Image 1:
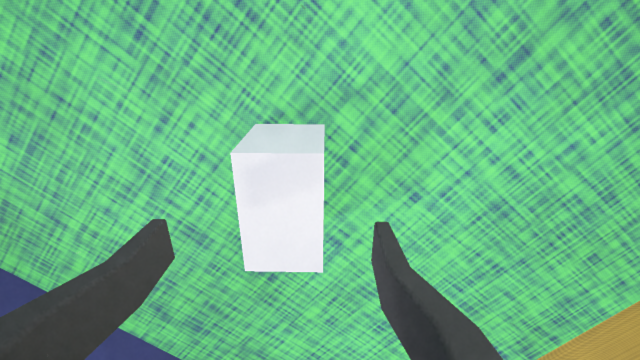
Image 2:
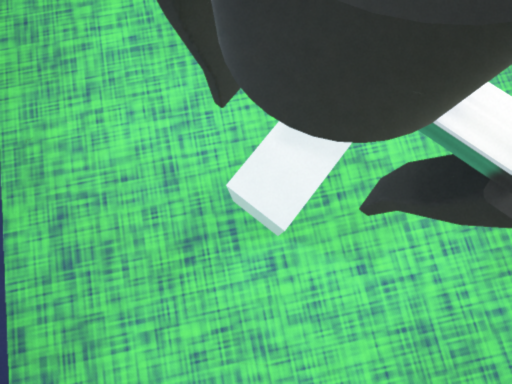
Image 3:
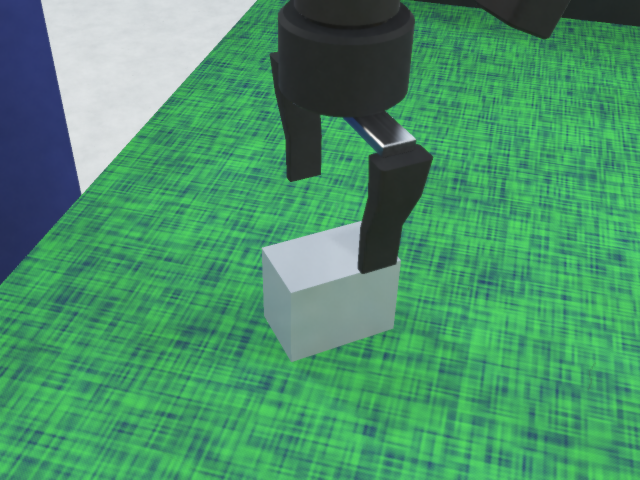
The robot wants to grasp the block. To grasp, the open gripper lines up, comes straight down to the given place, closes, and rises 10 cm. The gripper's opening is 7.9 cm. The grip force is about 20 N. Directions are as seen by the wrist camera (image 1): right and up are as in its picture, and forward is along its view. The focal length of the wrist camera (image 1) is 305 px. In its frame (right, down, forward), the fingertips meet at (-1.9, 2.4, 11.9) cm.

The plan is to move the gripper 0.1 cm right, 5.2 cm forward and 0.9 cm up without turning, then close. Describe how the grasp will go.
It's held firmly, and lifts cleanly.

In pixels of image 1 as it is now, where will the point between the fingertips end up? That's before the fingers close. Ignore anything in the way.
(288, 205)

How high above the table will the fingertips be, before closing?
2.2 cm

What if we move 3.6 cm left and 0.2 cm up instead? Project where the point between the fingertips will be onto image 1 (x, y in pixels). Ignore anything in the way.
(178, 236)

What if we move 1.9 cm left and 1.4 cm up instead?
(223, 204)

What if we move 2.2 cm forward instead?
(278, 231)

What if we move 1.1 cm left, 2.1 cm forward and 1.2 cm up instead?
(254, 205)
